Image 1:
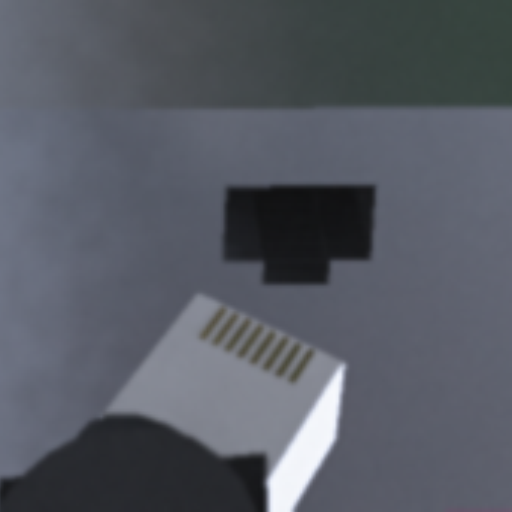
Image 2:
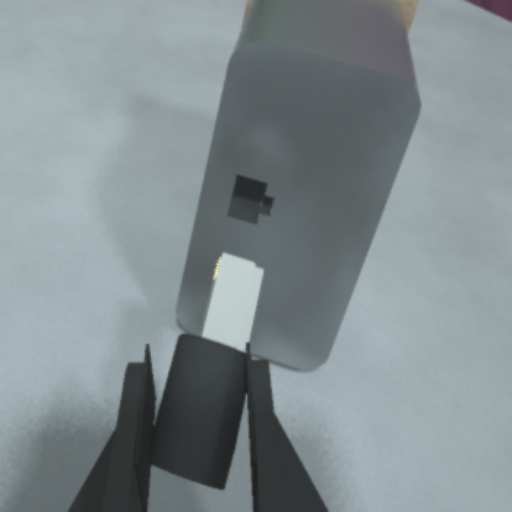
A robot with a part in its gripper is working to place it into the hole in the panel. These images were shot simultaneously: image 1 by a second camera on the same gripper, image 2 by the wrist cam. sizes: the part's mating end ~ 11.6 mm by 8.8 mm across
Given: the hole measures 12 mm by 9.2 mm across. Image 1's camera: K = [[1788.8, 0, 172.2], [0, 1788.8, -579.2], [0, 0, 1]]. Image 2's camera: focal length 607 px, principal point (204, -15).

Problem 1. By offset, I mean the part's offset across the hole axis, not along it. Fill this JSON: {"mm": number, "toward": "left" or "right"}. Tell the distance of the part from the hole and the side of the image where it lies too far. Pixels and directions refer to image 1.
{"mm": 4.1, "toward": "left"}

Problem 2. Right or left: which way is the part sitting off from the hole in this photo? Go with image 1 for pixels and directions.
left

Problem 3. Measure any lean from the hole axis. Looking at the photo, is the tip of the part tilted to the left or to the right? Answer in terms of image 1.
To the right.

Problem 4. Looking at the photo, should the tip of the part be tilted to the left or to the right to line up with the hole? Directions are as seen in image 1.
To the left.

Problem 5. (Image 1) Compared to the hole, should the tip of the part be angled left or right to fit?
Left.

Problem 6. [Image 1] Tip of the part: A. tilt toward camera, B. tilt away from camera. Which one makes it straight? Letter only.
A

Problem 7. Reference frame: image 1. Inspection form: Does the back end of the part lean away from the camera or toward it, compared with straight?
The back end leans 6.6° toward the camera.

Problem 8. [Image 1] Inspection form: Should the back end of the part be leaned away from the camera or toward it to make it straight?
The back end should be leaned 6.6° away from the camera.

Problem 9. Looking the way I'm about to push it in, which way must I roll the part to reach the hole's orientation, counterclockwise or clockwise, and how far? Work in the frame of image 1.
Counterclockwise, 3.1°.

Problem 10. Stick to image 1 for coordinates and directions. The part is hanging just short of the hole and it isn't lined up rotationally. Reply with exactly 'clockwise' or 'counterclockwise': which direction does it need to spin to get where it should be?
counterclockwise
